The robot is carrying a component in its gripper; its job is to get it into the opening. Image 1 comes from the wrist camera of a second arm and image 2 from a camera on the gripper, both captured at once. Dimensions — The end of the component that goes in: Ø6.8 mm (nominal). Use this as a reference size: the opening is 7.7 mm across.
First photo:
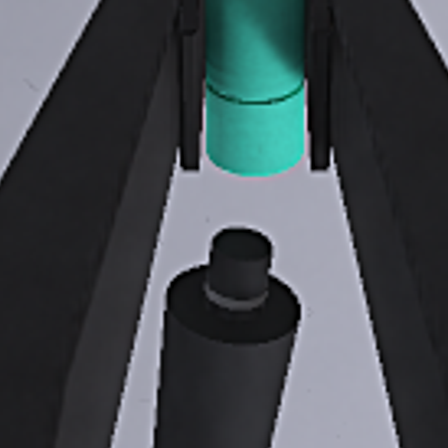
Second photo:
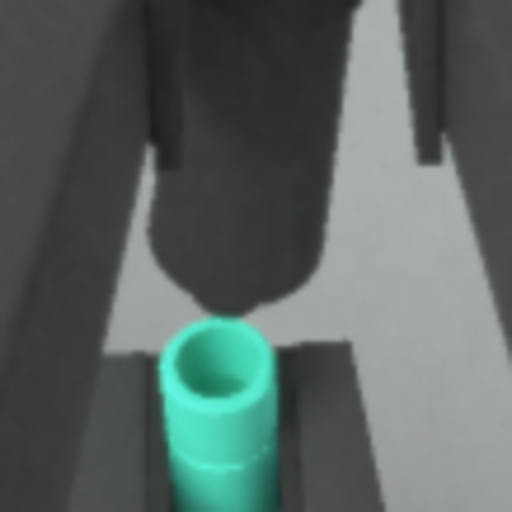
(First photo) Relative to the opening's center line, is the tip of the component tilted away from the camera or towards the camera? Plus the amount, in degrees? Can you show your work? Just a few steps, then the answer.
Tip at (242, 243)
20 mm back along its center line: (219, 393)
If it were straight, that would be at (243, 392)
The difference has a component of 2.2 px towards the camera
At about 5.81 px/mm, that's 2.2 / 5.81 = 0.4 mm
Its back end leans asin(0.4 / 20) = 1° that way, so its tip points away from the camera
Answer: Away, 1 deg

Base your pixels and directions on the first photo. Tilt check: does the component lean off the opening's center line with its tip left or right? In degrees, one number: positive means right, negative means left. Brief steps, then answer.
Tip at (242, 243)
20 mm back along its center line: (219, 393)
If it were straight, that would be at (243, 392)
The difference has a component of 24.0 px left
At about 8.87 px/mm, that's 24.0 / 8.87 = 2.7 mm
Its back end leans asin(2.7 / 20) = 8° that way, so its tip points right
Answer: +8

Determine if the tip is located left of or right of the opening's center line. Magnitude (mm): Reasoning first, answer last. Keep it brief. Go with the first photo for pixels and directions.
Tip at (242, 243), opening at (255, 153)
Gap along the axis ≈ 11.1 mm
Pushed straight in, it lands at (242, 154)
Its miss has a component of 12.6 px left
Scale that way ≈ 9.5 px/mm
Offset = 12.6 / 9.5 = 1.3 mm
Answer: Left, 1.3 mm
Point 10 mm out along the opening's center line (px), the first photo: (255, 233)
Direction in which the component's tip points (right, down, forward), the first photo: [0.14, -0.92, -0.38]
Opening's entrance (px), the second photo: (217, 362)
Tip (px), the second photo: (227, 288)
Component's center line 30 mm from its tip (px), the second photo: (264, 55)
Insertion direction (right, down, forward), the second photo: [0.02, 0.72, 0.69]
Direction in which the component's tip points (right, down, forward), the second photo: [-0.11, 0.71, 0.70]
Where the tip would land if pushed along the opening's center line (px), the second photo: (232, 364)

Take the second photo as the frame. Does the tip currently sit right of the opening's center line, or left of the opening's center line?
Right

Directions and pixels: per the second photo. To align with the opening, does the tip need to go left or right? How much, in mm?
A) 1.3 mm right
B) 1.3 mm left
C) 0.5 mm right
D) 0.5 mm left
B
